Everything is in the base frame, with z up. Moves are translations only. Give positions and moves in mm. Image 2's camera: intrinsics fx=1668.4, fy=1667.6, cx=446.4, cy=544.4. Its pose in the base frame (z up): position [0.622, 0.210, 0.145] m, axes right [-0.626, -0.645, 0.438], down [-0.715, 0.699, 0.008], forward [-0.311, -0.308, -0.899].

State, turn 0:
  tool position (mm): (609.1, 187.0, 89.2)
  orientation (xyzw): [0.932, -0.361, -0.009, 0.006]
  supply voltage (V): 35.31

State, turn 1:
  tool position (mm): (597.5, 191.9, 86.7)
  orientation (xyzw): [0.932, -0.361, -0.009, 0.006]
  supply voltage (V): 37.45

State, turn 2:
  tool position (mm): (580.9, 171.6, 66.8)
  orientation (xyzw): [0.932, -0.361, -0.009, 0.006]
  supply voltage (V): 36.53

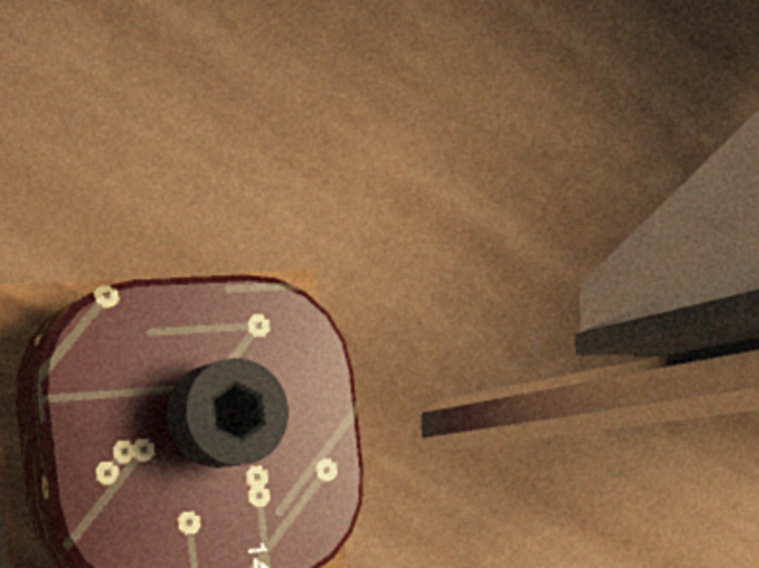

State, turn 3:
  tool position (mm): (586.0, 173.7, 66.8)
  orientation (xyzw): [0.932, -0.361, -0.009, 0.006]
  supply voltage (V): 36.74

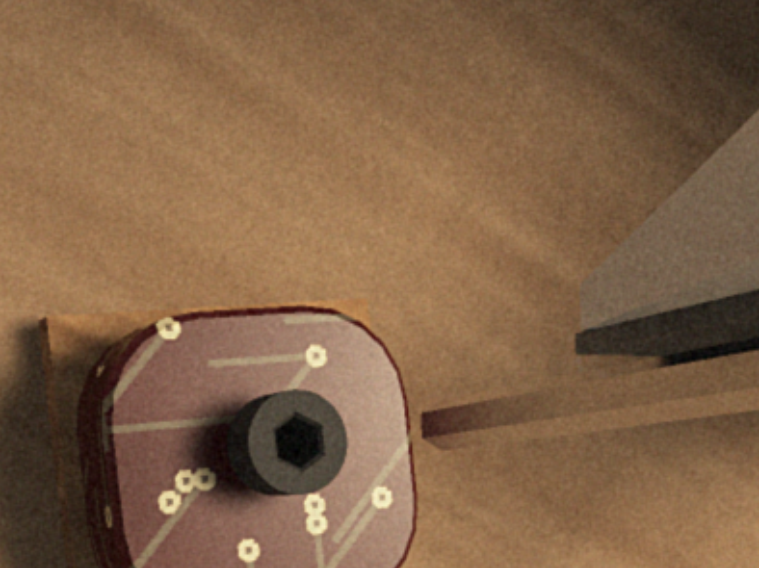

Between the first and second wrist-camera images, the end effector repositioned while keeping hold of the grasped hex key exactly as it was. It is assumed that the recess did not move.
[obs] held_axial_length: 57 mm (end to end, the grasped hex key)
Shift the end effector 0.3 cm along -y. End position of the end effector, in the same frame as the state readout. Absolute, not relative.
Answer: (586.0, 170.7, 66.8)
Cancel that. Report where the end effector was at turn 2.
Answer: (580.9, 171.6, 66.8)
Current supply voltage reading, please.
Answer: 36.74 V
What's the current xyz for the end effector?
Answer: (586.0, 173.7, 66.8)
